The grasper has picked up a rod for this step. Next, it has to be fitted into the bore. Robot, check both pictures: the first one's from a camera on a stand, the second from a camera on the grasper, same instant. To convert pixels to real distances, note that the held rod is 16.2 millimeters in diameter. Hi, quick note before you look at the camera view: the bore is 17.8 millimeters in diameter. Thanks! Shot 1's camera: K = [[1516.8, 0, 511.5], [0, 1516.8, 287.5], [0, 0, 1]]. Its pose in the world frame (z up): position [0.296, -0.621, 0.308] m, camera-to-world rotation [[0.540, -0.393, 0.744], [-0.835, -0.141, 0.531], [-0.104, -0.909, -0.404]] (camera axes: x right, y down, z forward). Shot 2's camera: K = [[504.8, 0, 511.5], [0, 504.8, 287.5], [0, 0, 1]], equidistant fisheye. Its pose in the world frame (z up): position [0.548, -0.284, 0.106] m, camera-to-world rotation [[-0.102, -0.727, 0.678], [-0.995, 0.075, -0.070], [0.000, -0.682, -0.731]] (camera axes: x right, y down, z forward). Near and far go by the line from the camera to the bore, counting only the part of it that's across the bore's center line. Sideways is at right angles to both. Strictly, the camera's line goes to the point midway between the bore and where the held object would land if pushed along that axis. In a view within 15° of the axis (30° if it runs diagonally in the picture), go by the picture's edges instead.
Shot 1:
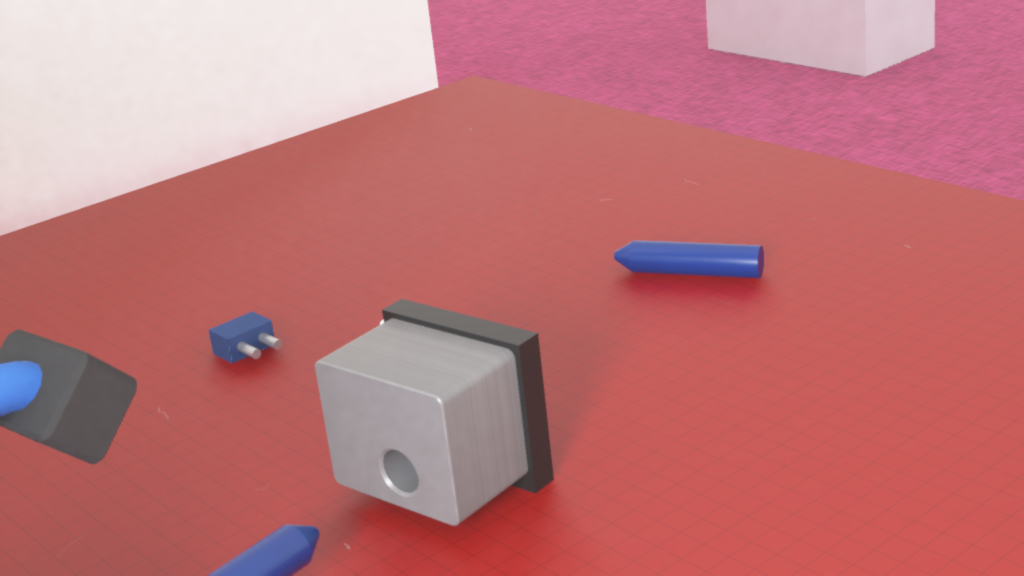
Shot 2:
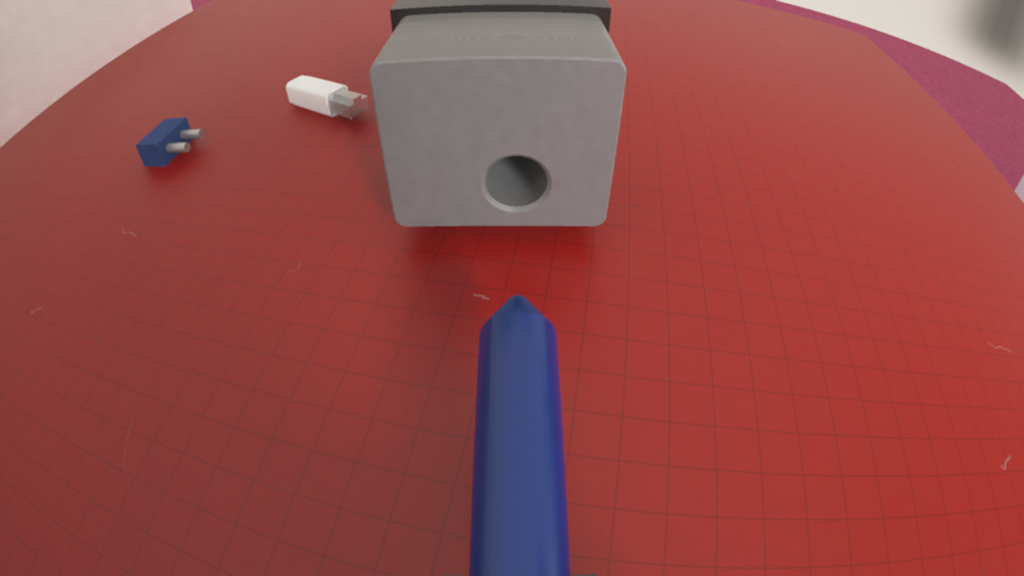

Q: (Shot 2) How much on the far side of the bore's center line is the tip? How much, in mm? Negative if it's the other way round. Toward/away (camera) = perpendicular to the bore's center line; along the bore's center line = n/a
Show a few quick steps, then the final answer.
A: Shot 2: tip at (517, 302), bore at (516, 184)
Shot 1: tip at (315, 531), bore at (398, 472)
Let g be the gap along the axis, d the offset away from shot 2's camera, and s the offset to the right in shot 2
s ≈ 0.0 mm
In shot 2 it looks 25.7 mm out along the axis: 0.58 g + 0.82 d = 25.7
In shot 1 it looks 0.5 mm across the axis (down is positive): 0.79 d + 0.61 s = 0.5
Solving: g = 43.4 mm, d = 0.6 mm
Answer: 0.6

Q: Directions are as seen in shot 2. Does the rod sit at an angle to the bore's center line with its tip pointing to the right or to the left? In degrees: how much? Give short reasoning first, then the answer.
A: Tip at (517, 302)
50 mm back along its center line: (519, 526)
If it were straight, that would be at (519, 527)
The difference has a component of 0.0 px to the left
At about 6.03 px/mm, that's 0.0 / 6.03 = 0.0 mm
Its rear end leans asin(0.0 / 50) = 0° that way
Answer: 0 degrees
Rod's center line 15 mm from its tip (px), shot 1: (284, 552)
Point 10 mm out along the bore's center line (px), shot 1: (380, 485)
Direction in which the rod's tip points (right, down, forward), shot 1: [0.62, -0.37, 0.69]
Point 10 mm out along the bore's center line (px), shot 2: (516, 206)
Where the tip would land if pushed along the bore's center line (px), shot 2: (516, 186)
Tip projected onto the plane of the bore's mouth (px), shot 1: (398, 474)

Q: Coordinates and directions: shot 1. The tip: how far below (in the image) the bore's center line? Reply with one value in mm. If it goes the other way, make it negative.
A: 0.5
